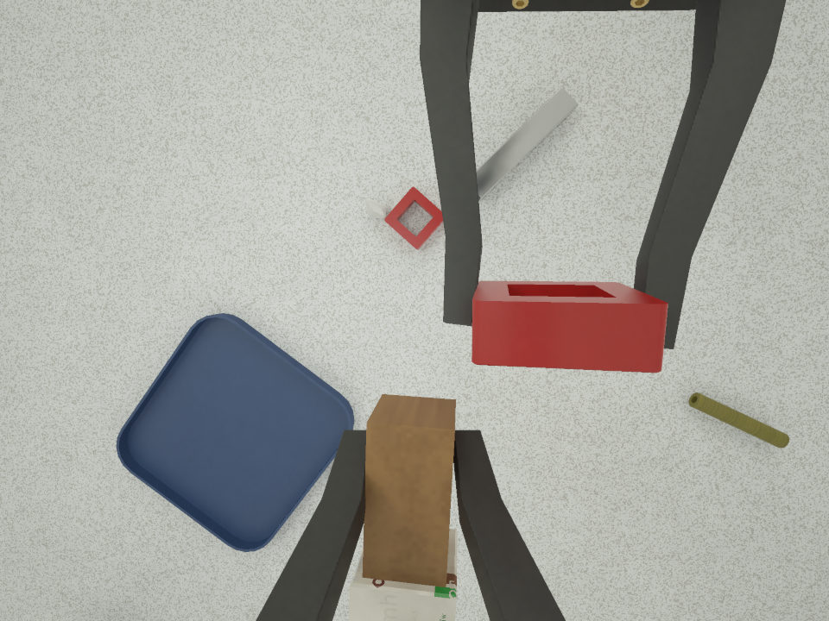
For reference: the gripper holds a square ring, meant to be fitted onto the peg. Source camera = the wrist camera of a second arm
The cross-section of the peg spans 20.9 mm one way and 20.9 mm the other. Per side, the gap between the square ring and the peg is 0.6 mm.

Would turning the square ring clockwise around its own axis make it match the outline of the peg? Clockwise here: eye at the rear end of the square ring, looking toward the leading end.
No

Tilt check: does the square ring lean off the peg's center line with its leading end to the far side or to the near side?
Far side

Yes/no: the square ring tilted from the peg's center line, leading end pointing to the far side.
Yes

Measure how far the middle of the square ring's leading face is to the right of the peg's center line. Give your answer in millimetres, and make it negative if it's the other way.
33.1

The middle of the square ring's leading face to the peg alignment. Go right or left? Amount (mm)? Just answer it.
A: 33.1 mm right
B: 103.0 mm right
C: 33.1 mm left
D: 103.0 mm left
C

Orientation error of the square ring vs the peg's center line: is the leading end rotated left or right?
Right

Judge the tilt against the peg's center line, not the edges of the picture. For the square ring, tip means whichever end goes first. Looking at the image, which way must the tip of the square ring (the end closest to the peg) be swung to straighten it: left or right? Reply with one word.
left

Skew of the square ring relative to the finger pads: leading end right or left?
Right
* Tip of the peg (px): (414, 410)
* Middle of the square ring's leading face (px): (552, 345)
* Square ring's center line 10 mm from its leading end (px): (554, 305)
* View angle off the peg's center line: 69.1°
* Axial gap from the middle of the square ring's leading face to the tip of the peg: 19.2 mm
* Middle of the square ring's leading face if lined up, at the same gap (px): (418, 337)
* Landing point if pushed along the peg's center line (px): (546, 420)
